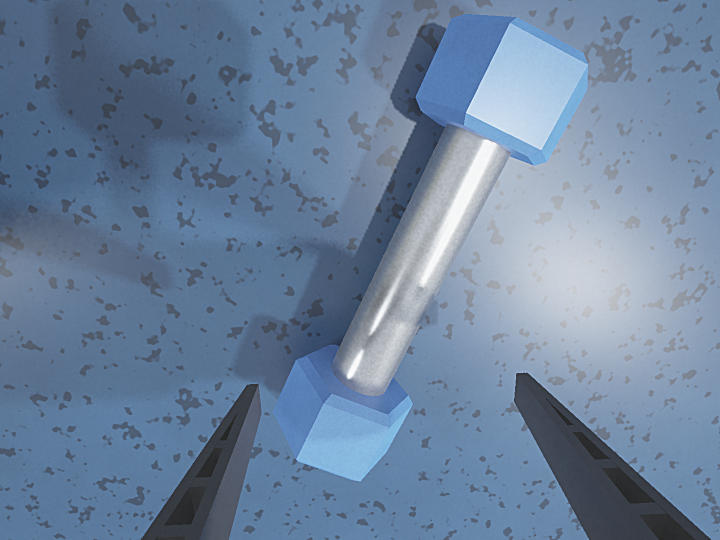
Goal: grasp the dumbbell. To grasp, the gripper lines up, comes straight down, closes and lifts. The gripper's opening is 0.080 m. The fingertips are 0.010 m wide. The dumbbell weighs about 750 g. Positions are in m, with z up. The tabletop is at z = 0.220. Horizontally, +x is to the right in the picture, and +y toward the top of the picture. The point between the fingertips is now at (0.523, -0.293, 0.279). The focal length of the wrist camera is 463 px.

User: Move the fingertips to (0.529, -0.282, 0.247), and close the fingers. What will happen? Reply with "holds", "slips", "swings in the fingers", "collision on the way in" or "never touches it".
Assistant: slips

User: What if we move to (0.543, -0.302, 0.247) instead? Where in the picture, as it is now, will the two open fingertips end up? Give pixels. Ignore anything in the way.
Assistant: (328, 369) and (535, 361)

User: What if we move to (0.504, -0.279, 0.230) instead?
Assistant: (233, 299) and (431, 291)

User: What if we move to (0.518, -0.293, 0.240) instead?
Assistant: (265, 341) and (468, 333)

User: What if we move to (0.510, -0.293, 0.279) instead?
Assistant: (219, 398) and (475, 388)

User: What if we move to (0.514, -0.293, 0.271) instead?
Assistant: (238, 384) and (480, 374)

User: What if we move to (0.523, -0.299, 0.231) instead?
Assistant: (281, 344) and (473, 336)

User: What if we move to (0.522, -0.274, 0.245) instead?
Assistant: (271, 299) and (487, 291)
